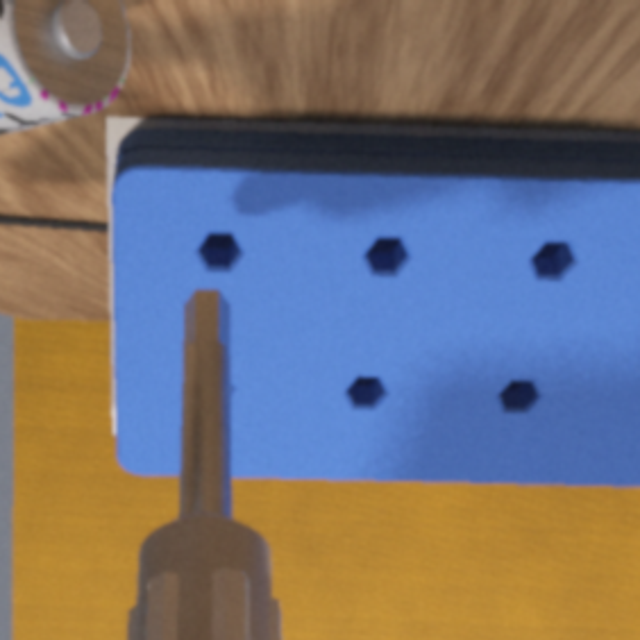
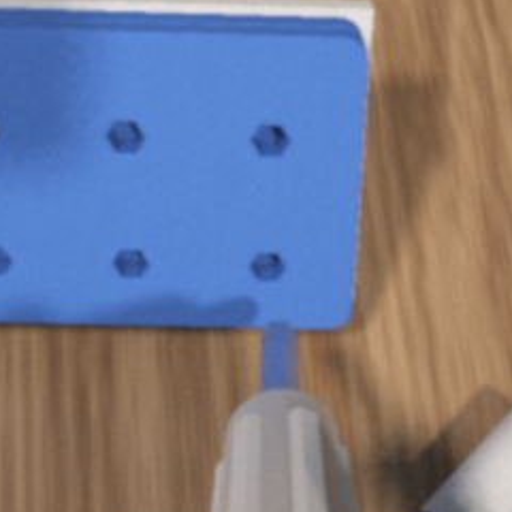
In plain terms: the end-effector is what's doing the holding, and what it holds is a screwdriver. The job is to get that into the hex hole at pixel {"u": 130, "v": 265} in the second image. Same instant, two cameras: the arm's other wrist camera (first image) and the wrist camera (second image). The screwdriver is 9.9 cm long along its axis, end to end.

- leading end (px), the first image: [207, 303]
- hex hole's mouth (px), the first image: [387, 256]
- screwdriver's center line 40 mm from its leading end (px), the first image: [205, 548]
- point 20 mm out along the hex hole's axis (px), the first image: [405, 329]
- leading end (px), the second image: [278, 335]
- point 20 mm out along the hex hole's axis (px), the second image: [116, 322]
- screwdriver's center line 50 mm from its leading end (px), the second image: [283, 472]
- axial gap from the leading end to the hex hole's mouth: 18.8 mm
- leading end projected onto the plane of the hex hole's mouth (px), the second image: [278, 281]
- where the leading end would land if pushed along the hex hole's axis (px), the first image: [206, 235]
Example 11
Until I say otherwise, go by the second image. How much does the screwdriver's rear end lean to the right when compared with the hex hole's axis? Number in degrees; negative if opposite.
-1
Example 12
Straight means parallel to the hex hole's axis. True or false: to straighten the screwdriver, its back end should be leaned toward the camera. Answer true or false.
false
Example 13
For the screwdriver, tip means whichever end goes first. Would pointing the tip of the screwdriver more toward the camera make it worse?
No
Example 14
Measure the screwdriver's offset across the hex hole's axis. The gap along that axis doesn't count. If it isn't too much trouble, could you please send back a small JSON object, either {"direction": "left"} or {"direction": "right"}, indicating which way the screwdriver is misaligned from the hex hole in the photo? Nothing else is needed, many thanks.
{"direction": "right"}
